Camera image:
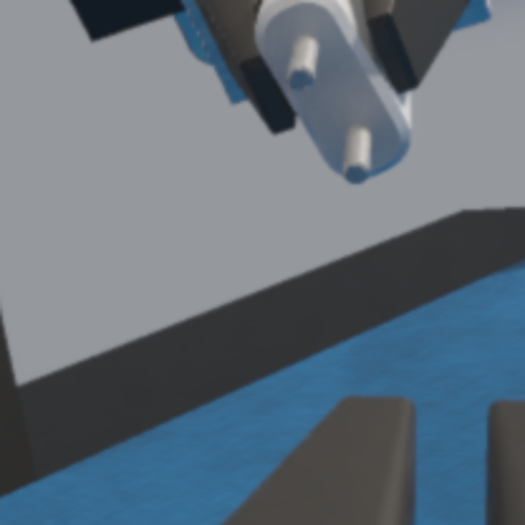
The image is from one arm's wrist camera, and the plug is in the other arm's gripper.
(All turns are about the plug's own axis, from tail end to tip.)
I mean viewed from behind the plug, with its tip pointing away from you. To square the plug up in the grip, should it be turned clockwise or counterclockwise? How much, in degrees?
Counterclockwise, 9 deg
